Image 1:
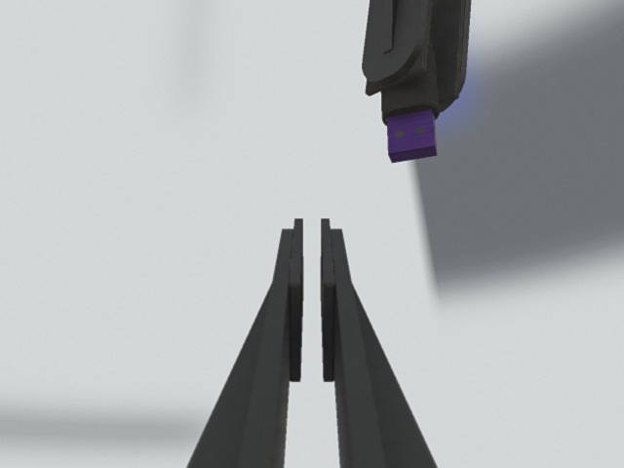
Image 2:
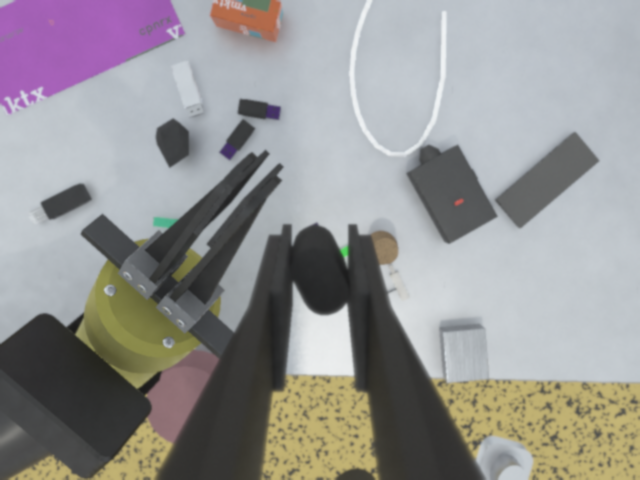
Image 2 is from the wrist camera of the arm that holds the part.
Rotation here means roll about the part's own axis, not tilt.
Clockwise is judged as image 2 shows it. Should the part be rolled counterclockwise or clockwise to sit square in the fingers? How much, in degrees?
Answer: Clockwise, 26°

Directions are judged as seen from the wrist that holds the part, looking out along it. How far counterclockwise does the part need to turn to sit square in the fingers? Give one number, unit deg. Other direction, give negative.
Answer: -26

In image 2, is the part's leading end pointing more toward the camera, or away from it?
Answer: Away

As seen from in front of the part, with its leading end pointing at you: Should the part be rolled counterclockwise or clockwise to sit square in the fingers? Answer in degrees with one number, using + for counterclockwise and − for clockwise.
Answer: +26

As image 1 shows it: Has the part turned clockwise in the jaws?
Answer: Yes
